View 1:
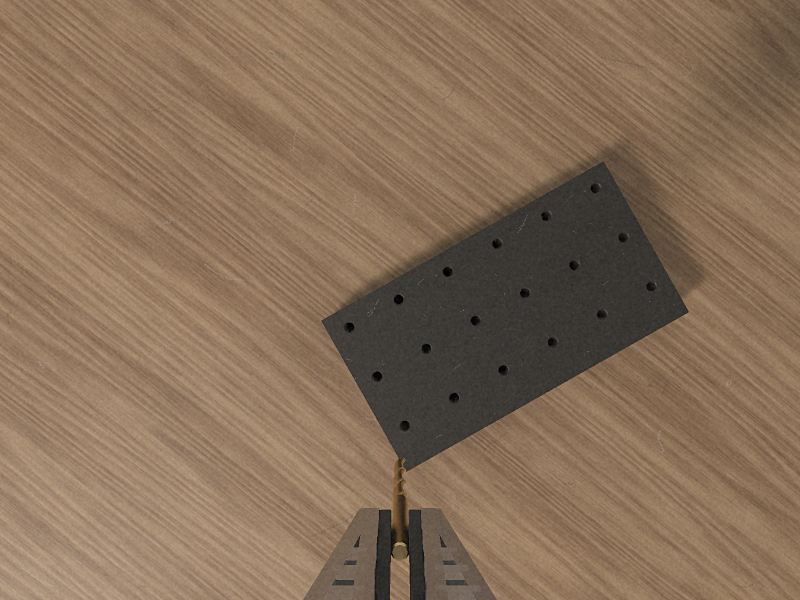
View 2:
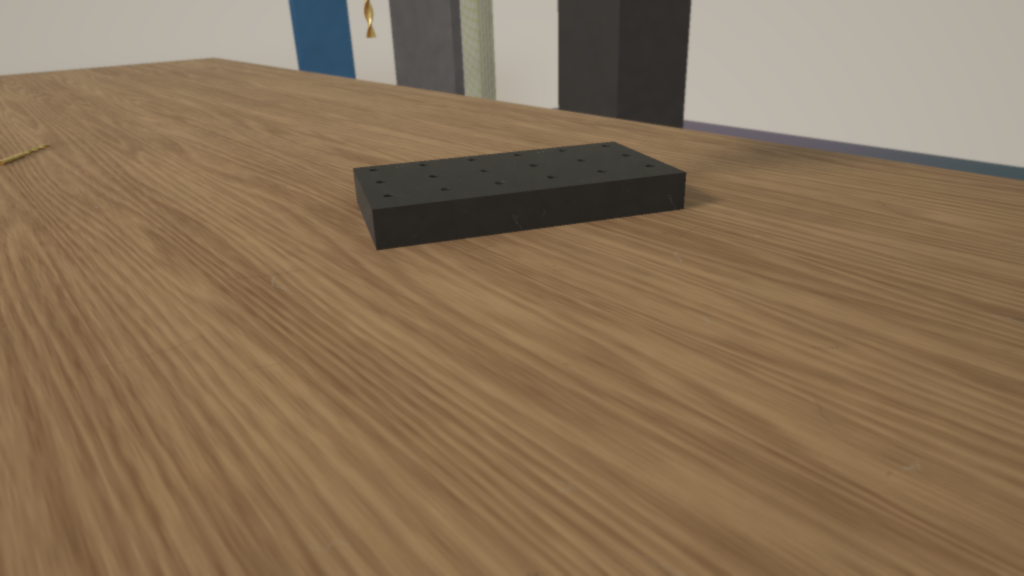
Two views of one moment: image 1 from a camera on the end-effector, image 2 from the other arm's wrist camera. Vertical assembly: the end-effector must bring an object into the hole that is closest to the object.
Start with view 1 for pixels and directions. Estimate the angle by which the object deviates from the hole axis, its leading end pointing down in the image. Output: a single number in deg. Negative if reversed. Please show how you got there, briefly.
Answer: Leading end at (399, 461)
50 mm back along its center line: (399, 549)
If it were straight, that would be at (399, 549)
The difference has a component of 0.0 px down in the image
At about 5.47 px/mm, that's 0.0 / 5.47 = 0.0 mm
Its back end leans asin(0.0 / 50) = 0° that way
Answer: 0
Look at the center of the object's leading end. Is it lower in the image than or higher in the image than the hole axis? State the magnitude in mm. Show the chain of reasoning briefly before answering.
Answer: Leading end at (399, 461), hole at (405, 425)
Gap along the axis ≈ 57.7 mm
Pushed straight in, it lands at (399, 414)
Its miss has a component of 11.0 px up in the image
Scale that way ≈ 2.5 px/mm
Offset = 11.0 / 2.5 = 4.4 mm
Answer: higher, 4.4 mm
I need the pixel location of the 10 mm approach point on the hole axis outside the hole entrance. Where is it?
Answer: (405, 432)
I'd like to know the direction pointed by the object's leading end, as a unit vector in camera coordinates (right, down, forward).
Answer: [0.00, 0.00, 1.00]
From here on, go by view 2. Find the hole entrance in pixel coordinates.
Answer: (388, 195)
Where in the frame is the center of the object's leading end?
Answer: (371, 37)
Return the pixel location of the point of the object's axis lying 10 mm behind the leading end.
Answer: (368, 7)
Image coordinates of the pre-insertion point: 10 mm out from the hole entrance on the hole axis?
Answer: (386, 170)
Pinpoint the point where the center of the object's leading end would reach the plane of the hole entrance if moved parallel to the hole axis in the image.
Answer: (388, 192)
